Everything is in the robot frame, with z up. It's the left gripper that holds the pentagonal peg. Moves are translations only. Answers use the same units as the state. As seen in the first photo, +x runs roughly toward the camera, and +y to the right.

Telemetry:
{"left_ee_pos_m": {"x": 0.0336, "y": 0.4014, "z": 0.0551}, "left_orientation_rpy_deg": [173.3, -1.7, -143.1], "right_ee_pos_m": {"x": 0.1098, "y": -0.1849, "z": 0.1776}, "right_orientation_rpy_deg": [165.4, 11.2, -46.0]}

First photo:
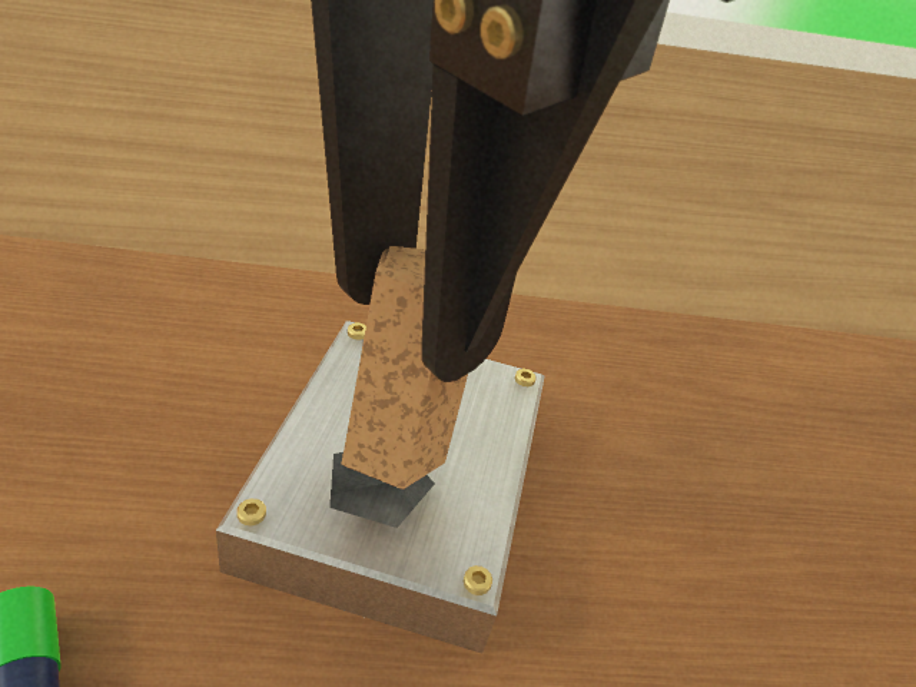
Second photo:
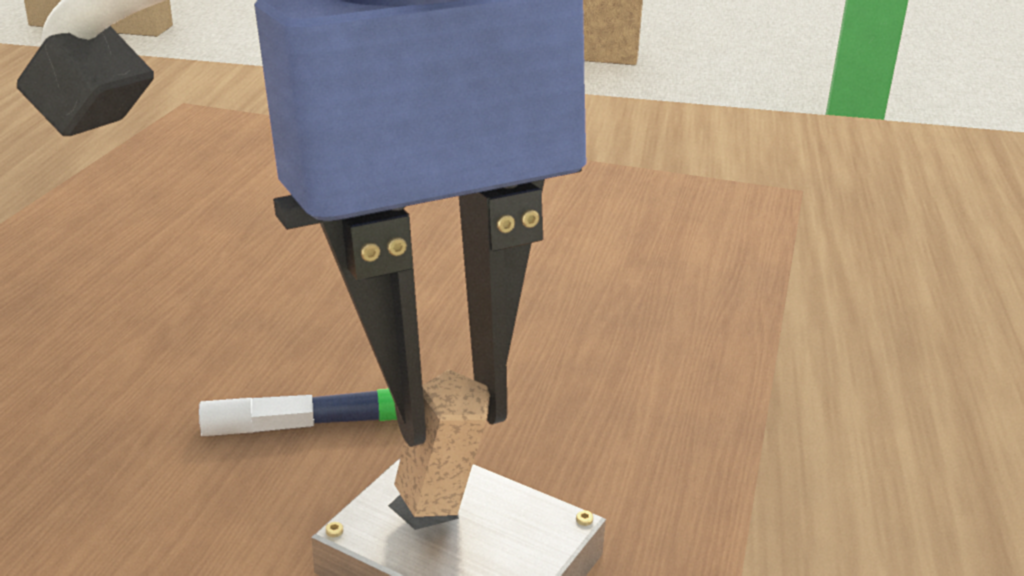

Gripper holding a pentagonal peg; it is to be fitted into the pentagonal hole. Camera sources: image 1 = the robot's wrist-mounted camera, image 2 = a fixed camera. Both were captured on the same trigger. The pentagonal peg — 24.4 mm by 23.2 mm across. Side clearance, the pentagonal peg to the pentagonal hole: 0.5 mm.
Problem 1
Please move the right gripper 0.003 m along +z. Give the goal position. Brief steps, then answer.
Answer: Now at {"x": 0.1098, "y": -0.1849, "z": 0.1776}
Move by {"x": 0.0000, "y": 0.0000, "z": 0.0030}
x: 0.1098 + 0.0000 = 0.1098
y: -0.1849 + 0.0000 = -0.1849
z: 0.1776 + 0.0030 = 0.1806
So: {"x": 0.1098, "y": -0.1849, "z": 0.1806}

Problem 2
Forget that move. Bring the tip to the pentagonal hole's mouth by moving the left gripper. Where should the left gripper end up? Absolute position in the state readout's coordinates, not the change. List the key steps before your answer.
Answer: Now at {"x": 0.0336, "y": 0.4014, "z": 0.0551}
Move by {"x": 0.0019, "y": -0.0021, "z": -0.0066}
x: 0.0336 + 0.0019 = 0.0355
y: 0.4014 - 0.0021 = 0.3993
z: 0.0551 - 0.0066 = 0.0485
So: {"x": 0.0355, "y": 0.3993, "z": 0.0485}

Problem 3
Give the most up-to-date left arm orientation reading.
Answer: [173.3, -1.7, -143.1]
